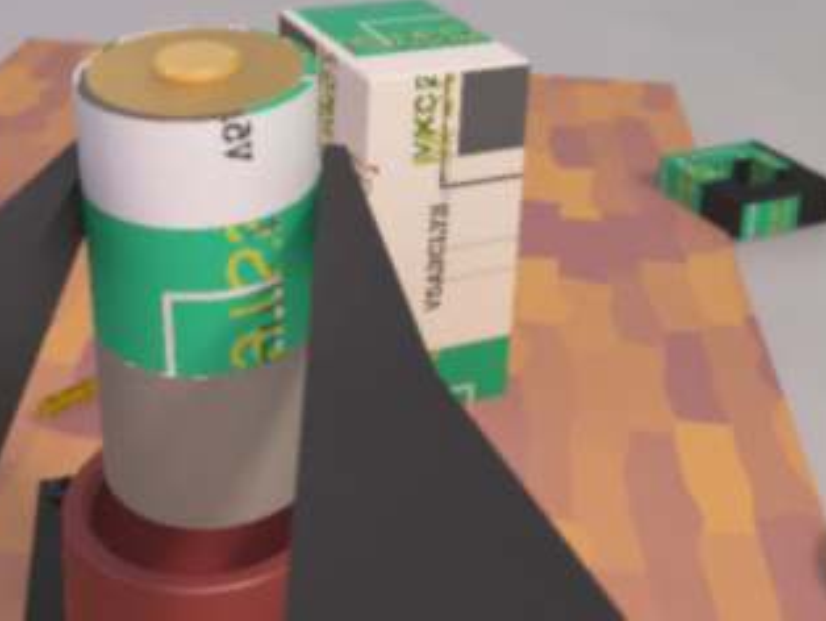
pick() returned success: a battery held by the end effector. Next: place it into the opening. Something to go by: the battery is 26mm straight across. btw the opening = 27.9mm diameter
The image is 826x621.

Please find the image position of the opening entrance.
x=201, y=494
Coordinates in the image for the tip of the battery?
x=214, y=453
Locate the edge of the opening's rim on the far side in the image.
x=202, y=430
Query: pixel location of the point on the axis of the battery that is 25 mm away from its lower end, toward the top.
x=206, y=271
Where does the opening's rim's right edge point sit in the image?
x=310, y=490
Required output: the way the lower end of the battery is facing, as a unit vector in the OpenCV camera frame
[0.00, 0.94, 0.34]
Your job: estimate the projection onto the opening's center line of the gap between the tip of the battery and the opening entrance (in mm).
12.2
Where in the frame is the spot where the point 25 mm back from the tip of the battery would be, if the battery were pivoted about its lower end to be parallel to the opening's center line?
x=216, y=263
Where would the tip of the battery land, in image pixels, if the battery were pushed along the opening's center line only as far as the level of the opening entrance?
x=214, y=540
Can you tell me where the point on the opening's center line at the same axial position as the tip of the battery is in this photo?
x=202, y=411
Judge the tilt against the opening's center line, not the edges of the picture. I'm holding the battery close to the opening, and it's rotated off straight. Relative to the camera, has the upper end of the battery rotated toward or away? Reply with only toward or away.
toward
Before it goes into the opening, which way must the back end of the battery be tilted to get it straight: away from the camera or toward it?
The back end must be tilted 4° away from the camera.
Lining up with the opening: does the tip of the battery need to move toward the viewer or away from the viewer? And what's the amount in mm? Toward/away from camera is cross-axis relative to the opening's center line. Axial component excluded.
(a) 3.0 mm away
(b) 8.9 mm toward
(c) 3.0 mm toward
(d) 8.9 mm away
d
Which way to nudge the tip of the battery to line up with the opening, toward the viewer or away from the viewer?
Away
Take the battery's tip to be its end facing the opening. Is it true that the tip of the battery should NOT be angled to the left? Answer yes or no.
no
